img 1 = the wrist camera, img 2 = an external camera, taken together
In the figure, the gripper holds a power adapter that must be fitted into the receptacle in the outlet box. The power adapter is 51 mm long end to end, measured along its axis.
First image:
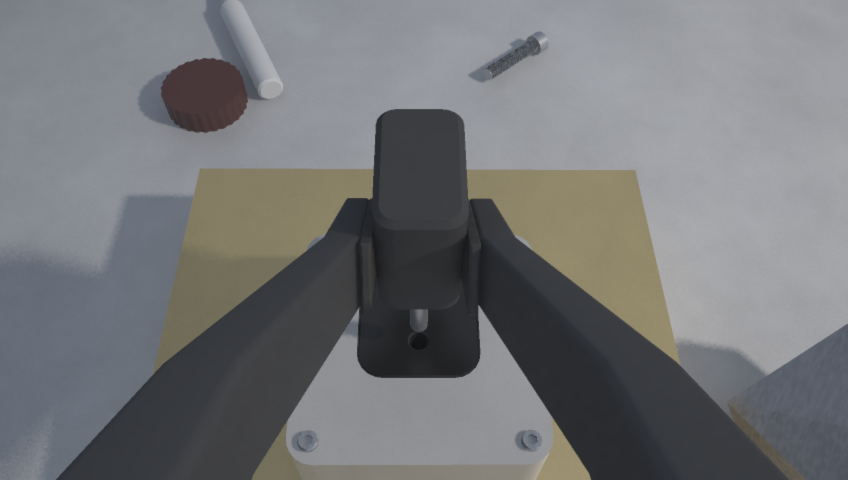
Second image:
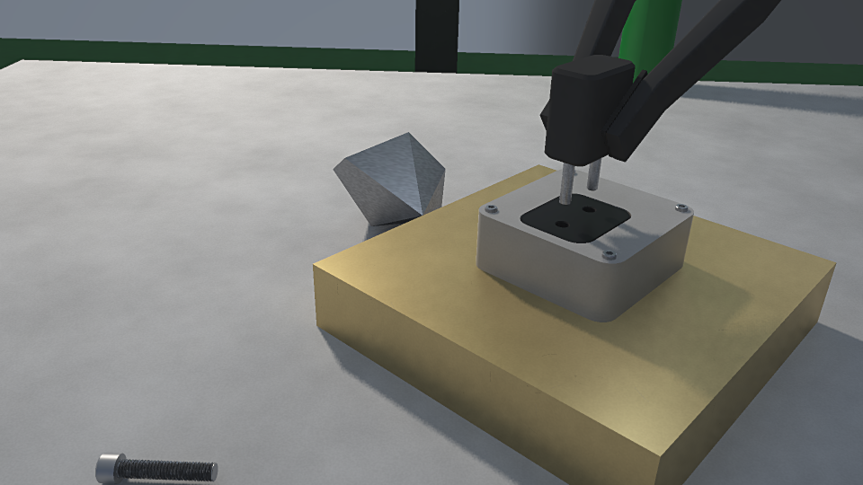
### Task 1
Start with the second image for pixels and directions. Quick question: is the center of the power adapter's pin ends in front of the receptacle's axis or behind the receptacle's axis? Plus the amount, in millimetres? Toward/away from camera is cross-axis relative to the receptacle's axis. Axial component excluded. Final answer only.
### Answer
0.0 mm
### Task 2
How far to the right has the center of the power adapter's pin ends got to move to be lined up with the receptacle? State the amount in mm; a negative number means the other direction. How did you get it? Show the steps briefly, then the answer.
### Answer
Bottom at [578, 196], receptacle at [576, 216]
Gap along the axis ≈ 8.8 mm
Pushed straight in, it lands at [576, 216]
Its miss has a component of 0.1 px to the right
Scale that way ≈ 2.59 px/mm
Offset = 0.1 / 2.59 = 0.0 mm
=> 0.0
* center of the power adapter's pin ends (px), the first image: [418, 292]
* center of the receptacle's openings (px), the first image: [418, 308]
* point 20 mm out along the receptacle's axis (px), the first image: [419, 269]
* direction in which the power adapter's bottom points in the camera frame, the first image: [-0.02, 0.57, 0.82]
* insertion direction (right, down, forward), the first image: [-0.02, 0.56, 0.83]
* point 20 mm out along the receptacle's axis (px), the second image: [582, 169]
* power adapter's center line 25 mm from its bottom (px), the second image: [586, 134]
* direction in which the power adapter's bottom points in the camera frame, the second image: [-0.02, 0.88, 0.47]
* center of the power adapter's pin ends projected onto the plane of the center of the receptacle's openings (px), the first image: [418, 308]
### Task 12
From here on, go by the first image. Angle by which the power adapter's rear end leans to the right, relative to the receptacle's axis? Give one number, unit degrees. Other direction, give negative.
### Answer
0
